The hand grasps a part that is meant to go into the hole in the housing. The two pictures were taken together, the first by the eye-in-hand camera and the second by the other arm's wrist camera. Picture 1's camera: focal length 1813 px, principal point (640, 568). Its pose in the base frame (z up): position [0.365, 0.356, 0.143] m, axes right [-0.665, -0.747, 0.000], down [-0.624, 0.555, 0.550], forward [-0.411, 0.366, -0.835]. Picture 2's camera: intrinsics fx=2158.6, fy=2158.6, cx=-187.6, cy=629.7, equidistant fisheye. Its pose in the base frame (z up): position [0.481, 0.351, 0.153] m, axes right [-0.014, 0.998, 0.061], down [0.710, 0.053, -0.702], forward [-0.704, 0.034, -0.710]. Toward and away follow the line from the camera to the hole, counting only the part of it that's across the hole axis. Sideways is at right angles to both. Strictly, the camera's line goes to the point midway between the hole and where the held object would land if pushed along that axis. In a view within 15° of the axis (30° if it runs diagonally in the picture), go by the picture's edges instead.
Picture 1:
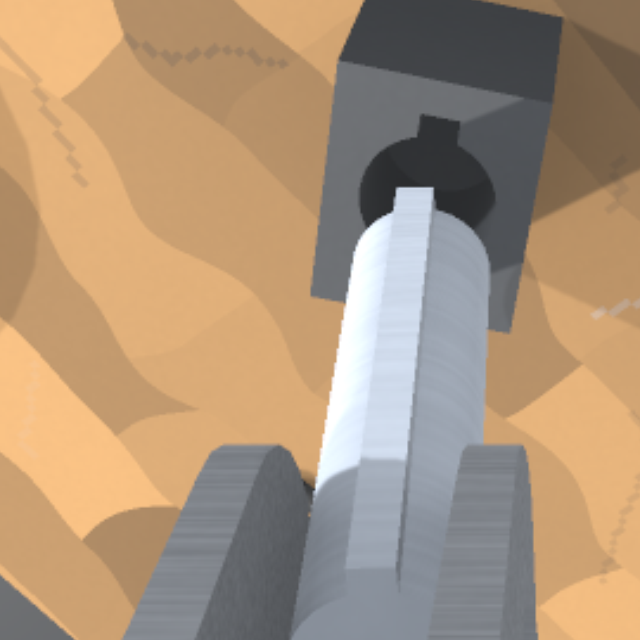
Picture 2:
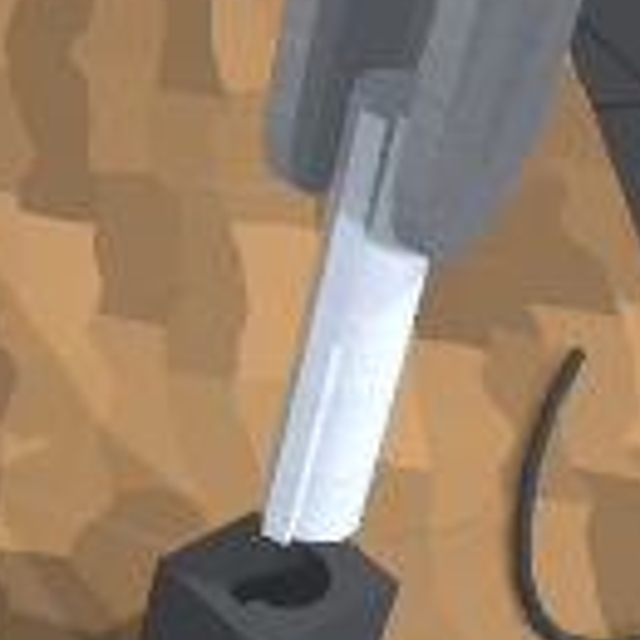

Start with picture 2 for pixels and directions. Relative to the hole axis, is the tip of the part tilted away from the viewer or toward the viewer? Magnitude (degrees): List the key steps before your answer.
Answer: If it were straight, the part would be seen about 50° from end-on
It's seen about 55° from end-on
Its tail end leans 55 - 50 = 5° away from the viewer, so its tip points toward the viewer
So: 5° toward
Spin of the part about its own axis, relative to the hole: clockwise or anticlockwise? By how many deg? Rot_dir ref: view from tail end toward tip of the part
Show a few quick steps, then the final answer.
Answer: Across its tip, its midline runs from (266, 487) to (350, 533)
Matched to the hole, that would run from (272, 483) to (344, 537)
So it's rolled about 12° anticlockwise
So: 12° anticlockwise
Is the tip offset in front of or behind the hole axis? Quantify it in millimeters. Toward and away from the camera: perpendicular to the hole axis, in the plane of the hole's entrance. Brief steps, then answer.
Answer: Picture 2: tip at (308, 510), hole at (280, 571)
Picture 1: tip at (421, 270), hole at (427, 203)
Let g be the gap along the axis, d the offset away from picture 2's camera, and s the offset to the right in picture 2
s ≈ 0.9 mm
In picture 2 it looks 6.1 mm out along the axis: 0.75 g + 0.66 d = 6.1
In picture 1 it looks 0.7 mm across the axis (right is positive): 0.64 d - 0.77 s = 0.7
Solving: g = 6.2 mm, d = 2.2 mm
So: 2.2 mm behind
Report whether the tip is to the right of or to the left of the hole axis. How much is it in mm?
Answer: 0.9 mm right
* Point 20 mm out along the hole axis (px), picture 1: (396, 325)
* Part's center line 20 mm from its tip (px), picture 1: (405, 425)
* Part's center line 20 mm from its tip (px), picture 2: (355, 327)
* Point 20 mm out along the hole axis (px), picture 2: (327, 404)
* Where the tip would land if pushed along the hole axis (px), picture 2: (294, 558)
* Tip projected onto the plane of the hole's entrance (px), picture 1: (430, 235)
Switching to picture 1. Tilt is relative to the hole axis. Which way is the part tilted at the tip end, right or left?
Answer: Left
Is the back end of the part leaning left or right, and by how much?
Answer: Right, 4°
